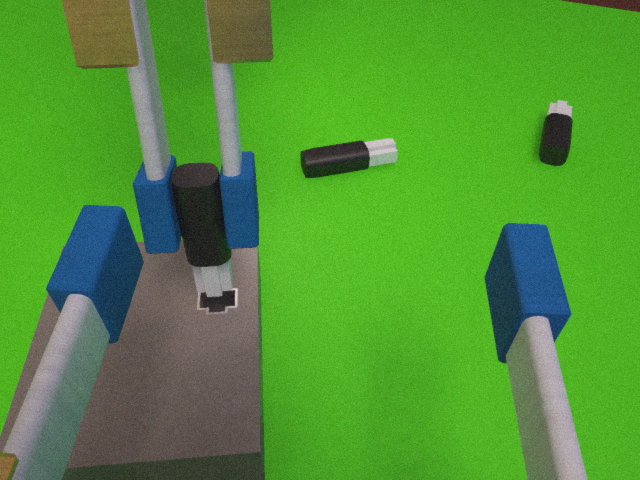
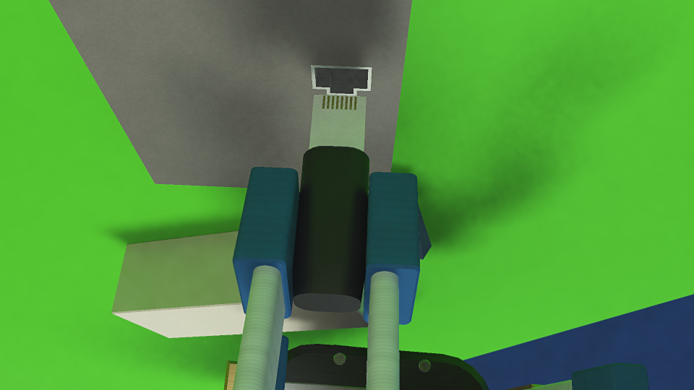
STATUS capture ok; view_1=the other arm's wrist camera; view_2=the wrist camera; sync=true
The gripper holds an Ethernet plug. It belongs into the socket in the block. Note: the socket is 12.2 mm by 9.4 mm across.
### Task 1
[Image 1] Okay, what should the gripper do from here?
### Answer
It's lined up and straight, so push it straight in.
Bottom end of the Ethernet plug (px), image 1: (215, 284)
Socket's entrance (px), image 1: (217, 299)
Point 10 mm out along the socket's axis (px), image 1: (213, 279)
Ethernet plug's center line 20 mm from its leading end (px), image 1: (207, 242)
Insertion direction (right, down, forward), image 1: [0.00, 0.72, 0.70]
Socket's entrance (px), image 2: (341, 78)
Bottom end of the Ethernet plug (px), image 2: (340, 103)
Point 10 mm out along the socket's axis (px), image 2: (339, 113)
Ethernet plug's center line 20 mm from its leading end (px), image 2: (335, 180)
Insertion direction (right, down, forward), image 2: [0.05, -0.89, 0.46]
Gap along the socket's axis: 7.3 mm
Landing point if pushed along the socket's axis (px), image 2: (342, 77)
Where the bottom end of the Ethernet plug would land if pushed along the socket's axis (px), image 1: (217, 298)

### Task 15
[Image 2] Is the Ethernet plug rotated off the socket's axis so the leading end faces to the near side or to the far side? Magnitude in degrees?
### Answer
0 degrees
